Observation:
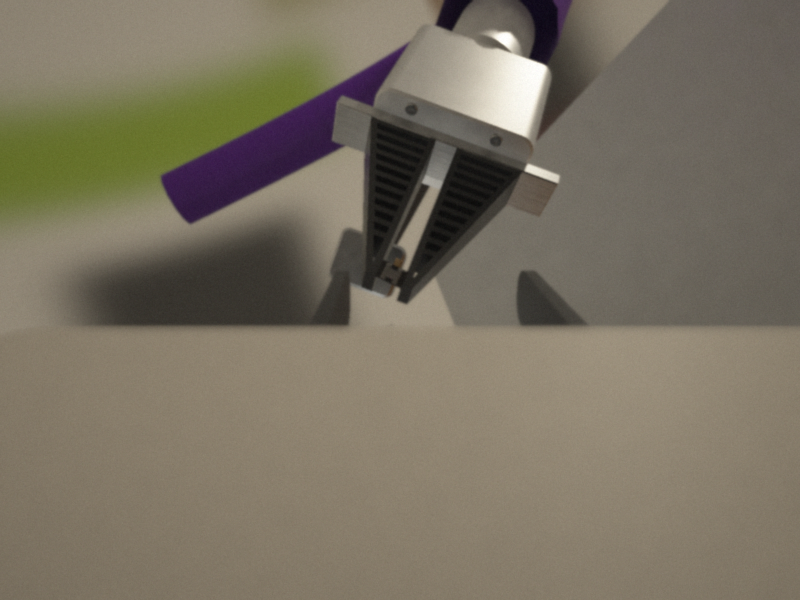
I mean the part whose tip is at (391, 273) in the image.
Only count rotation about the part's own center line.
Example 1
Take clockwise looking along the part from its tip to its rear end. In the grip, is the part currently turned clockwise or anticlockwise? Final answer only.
clockwise
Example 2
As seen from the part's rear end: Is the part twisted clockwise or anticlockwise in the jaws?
anticlockwise
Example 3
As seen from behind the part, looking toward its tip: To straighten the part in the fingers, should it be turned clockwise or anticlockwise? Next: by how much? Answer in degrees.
5.9 deg clockwise
